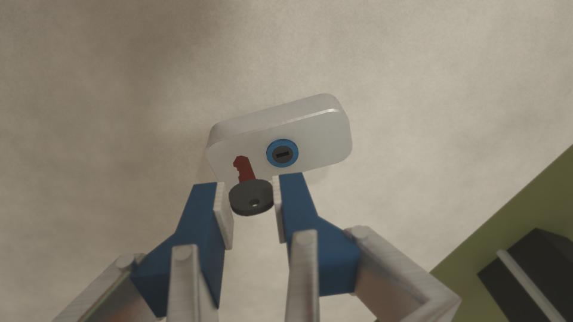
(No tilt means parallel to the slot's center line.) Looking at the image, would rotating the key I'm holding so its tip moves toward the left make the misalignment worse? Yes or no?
Yes
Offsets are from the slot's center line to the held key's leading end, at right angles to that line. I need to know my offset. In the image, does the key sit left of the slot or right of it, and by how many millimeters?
Left of it, 23.6 mm
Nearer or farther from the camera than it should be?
nearer
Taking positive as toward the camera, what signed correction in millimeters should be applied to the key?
-24.4 mm
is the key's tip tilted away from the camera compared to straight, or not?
yes
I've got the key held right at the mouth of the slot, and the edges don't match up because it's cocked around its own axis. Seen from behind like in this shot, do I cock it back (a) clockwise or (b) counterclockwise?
b
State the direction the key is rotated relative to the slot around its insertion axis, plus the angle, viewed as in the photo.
clockwise, 10°
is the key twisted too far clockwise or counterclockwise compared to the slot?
clockwise
